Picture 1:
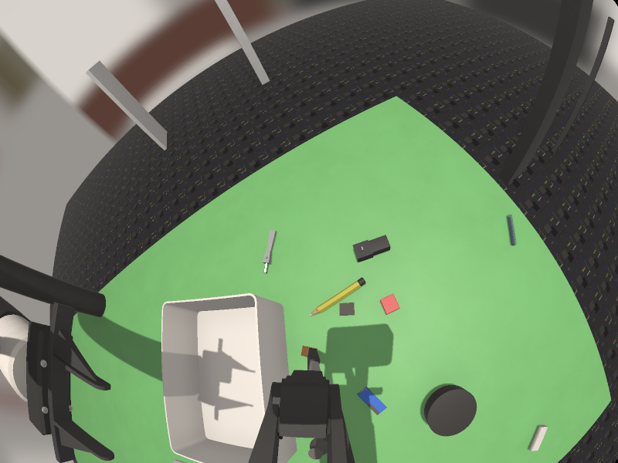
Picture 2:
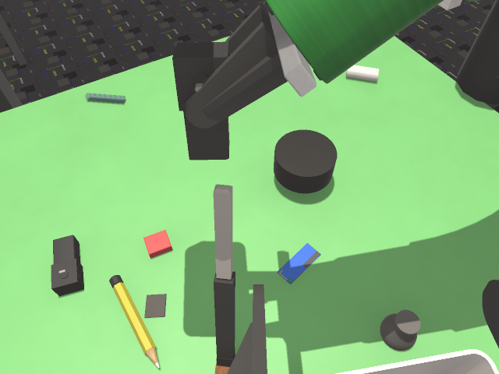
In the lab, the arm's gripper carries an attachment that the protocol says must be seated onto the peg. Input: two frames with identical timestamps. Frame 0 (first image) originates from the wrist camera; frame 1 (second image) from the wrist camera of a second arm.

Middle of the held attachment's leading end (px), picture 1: (307, 385)
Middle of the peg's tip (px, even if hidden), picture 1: (316, 383)
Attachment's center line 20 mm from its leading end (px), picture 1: (305, 395)
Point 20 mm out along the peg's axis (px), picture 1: (317, 392)
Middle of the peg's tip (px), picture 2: (223, 187)
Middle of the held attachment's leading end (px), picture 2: (209, 150)
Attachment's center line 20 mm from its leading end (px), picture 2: (206, 111)
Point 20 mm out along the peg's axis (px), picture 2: (222, 153)
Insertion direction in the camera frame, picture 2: [-0.03, 0.80, 0.60]
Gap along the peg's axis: 25 mm
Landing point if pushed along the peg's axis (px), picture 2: (211, 194)
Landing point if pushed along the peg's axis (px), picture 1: (307, 375)
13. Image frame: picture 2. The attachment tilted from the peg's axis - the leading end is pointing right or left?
Right
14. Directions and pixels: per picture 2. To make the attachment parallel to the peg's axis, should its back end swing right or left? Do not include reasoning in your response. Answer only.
Right
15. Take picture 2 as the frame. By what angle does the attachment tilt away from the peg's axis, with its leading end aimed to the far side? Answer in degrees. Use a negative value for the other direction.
1
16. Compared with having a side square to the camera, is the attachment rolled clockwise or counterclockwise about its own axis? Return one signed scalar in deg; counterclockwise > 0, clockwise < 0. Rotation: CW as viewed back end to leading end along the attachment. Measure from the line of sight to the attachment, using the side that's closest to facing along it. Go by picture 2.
-6
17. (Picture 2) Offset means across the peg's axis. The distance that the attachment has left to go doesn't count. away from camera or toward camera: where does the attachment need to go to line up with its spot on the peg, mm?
away from camera, 6 mm
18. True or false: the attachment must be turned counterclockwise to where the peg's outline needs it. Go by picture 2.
False
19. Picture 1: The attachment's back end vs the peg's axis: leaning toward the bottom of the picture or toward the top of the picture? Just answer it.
Up
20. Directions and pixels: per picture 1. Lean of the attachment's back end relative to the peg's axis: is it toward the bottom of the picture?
No
